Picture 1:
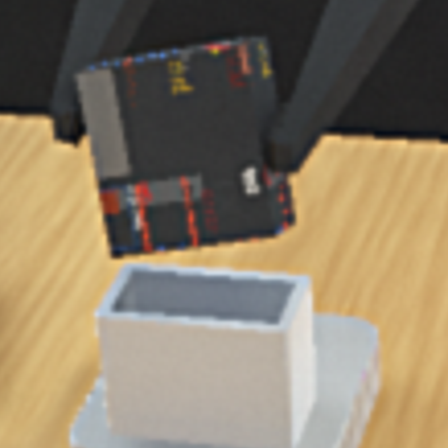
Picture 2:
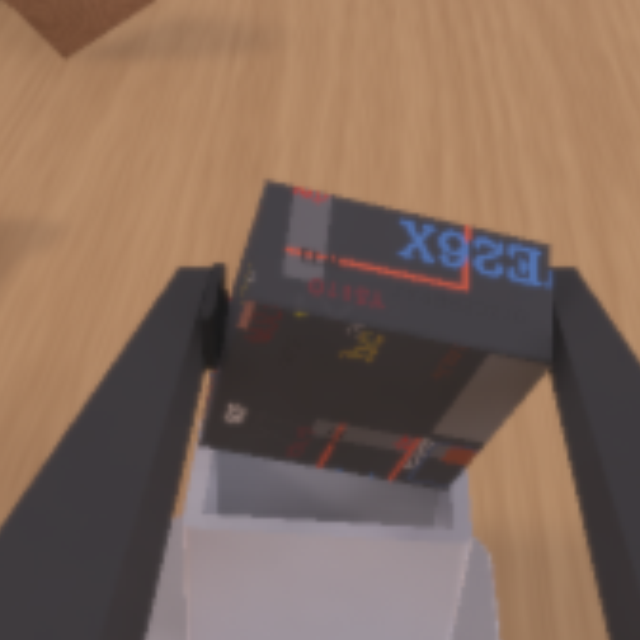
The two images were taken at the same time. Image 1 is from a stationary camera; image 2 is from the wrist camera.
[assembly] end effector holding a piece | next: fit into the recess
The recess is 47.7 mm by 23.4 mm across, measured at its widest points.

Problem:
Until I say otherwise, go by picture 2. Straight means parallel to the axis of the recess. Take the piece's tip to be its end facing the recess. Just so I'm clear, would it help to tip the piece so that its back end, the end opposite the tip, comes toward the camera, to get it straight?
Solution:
No

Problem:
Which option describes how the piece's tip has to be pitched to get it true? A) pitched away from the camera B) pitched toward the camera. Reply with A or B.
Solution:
B

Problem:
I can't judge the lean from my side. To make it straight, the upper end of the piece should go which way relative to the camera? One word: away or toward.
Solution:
away

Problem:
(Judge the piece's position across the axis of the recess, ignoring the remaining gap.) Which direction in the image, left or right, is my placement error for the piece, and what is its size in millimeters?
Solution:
Left, 1 mm

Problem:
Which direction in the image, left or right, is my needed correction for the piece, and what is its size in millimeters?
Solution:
Right, 1 mm

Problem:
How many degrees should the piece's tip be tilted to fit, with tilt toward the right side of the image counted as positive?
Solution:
11.7°

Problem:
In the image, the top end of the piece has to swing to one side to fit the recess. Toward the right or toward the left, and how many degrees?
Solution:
Toward the left, 11.7°

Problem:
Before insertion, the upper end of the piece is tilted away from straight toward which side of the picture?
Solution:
Right
